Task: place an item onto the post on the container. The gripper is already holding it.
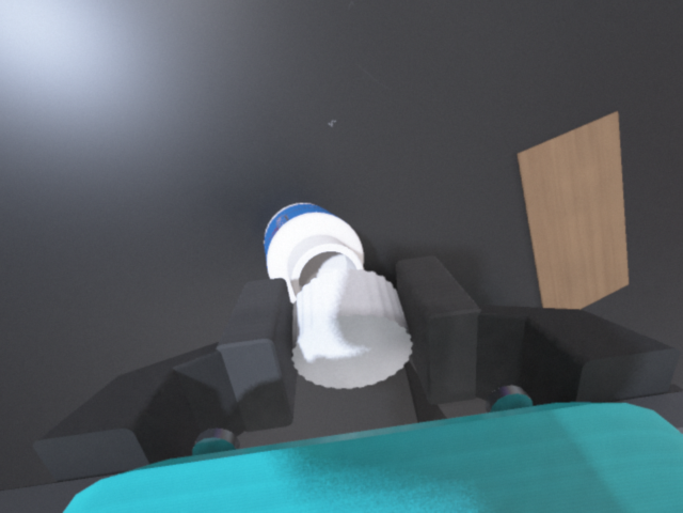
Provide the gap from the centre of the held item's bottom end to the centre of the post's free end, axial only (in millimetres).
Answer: 15.8 mm

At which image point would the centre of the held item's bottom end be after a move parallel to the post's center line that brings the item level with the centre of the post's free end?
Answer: [333, 288]

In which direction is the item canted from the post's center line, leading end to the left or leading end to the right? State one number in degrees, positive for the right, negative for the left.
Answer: 8

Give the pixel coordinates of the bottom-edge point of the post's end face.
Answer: [329, 313]

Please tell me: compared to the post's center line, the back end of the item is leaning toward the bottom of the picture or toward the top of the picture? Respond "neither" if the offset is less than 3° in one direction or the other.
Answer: Down

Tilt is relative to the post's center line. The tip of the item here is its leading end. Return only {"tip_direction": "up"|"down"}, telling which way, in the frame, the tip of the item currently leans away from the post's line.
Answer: {"tip_direction": "up"}

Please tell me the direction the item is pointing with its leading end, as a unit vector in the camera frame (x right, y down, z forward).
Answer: [-0.09, -0.62, 0.78]

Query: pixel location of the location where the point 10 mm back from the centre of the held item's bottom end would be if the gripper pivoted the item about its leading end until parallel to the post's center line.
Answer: [357, 325]

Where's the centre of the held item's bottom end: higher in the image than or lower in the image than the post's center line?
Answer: Lower

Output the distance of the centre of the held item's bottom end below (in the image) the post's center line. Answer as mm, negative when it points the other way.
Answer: 2.7

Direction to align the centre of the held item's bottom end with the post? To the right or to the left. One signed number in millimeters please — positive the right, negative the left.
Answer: -1.2

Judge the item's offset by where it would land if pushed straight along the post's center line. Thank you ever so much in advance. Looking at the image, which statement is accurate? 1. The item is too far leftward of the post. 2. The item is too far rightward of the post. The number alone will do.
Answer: 2

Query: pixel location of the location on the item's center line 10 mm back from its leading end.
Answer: [350, 339]

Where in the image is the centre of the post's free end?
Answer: [329, 280]
